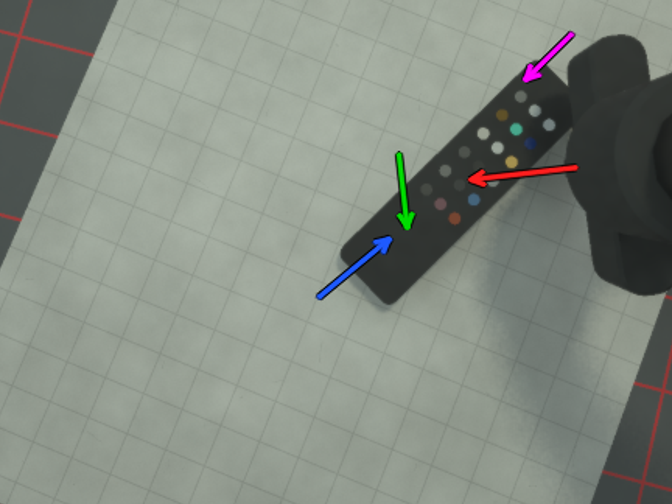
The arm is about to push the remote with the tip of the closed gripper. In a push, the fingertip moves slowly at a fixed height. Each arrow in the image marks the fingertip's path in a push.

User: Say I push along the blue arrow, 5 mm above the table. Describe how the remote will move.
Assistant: It slides along with almost no turn.
